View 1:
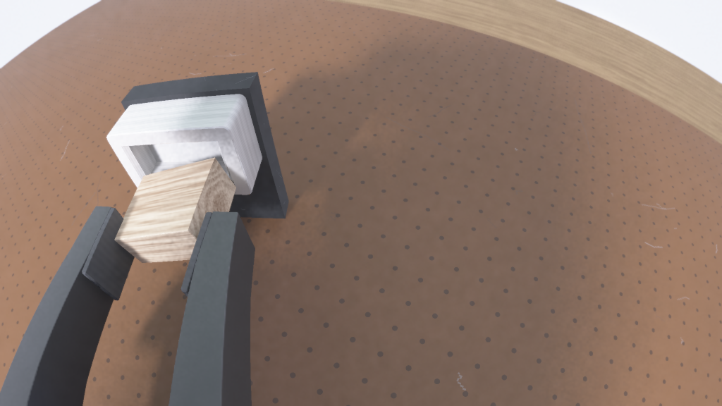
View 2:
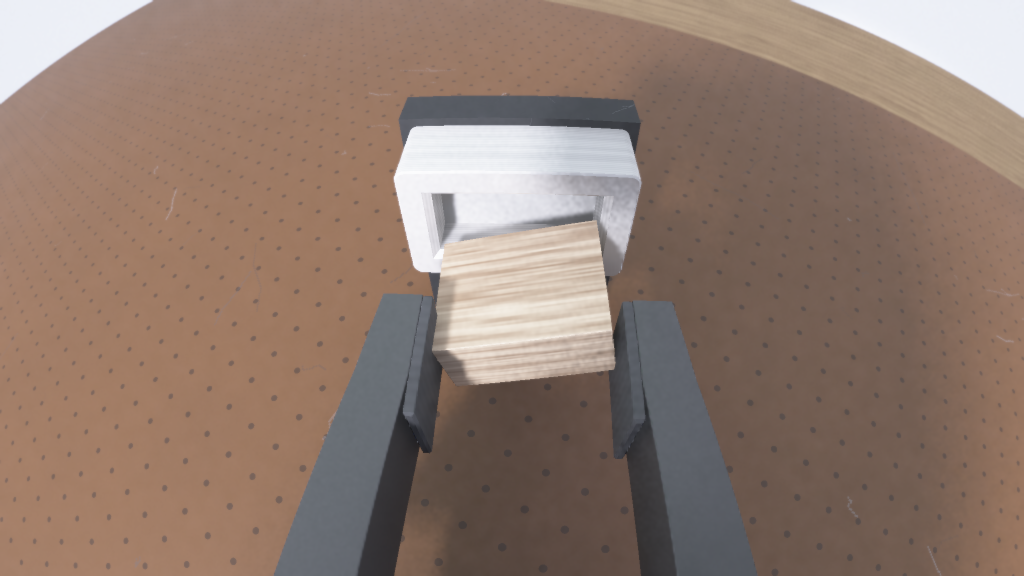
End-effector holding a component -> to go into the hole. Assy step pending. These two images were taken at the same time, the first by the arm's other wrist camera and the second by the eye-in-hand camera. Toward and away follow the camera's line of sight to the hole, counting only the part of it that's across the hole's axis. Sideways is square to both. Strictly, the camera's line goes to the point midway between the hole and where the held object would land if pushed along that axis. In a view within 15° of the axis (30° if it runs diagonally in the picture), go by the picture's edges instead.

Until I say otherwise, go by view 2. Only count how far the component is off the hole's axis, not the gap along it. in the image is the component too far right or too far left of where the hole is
too far right
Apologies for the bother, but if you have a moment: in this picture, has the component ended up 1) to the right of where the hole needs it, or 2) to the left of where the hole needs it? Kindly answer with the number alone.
1
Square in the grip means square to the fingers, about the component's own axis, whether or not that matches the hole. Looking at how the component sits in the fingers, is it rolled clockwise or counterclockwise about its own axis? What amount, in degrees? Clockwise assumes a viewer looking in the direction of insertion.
12.8 degrees counterclockwise
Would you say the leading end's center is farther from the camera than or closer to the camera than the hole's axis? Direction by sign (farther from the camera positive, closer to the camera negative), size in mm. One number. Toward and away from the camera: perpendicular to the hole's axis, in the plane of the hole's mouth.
7.2
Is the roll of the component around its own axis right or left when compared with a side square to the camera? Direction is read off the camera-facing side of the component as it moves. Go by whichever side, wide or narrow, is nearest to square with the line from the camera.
Left
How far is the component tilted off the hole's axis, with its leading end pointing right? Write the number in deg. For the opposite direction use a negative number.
-1.4
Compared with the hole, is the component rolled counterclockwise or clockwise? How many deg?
12.8 degrees counterclockwise
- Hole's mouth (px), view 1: (176, 165)
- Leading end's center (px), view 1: (187, 181)
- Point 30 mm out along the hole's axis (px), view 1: (141, 240)
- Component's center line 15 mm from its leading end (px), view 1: (173, 215)
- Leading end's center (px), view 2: (525, 253)
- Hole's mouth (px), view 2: (517, 228)
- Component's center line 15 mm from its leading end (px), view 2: (526, 308)
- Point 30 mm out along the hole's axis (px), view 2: (512, 349)
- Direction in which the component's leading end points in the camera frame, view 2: [0.01, -0.78, 0.62]
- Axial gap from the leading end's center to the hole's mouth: 0.6 mm
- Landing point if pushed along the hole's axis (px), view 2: (525, 252)
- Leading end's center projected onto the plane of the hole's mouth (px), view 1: (188, 179)
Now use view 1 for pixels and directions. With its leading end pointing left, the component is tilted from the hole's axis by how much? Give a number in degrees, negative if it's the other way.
1.0
